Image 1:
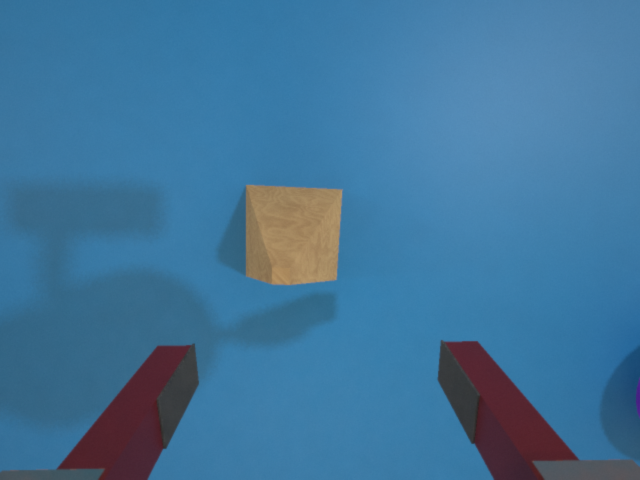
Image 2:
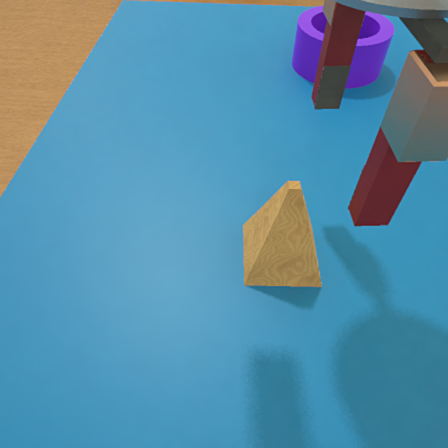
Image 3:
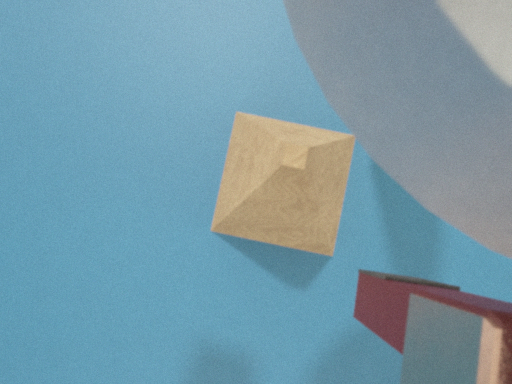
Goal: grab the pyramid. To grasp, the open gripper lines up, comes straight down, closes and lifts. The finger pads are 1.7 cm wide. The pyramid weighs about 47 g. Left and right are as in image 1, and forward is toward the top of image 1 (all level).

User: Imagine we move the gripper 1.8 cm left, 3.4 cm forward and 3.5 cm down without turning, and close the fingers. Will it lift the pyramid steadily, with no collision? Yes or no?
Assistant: Yes

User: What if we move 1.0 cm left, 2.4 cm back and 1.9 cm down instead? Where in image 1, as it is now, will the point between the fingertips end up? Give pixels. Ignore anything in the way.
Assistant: (294, 385)

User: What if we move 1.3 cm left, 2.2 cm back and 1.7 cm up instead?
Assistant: (280, 448)

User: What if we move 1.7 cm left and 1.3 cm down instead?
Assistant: (274, 344)

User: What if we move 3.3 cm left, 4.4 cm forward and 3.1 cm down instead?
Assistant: (239, 228)

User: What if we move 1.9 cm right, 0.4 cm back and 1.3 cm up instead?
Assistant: (375, 396)

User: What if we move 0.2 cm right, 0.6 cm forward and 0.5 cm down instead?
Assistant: (324, 341)

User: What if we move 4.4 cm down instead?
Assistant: (317, 309)

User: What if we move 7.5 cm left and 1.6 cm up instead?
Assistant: (84, 391)
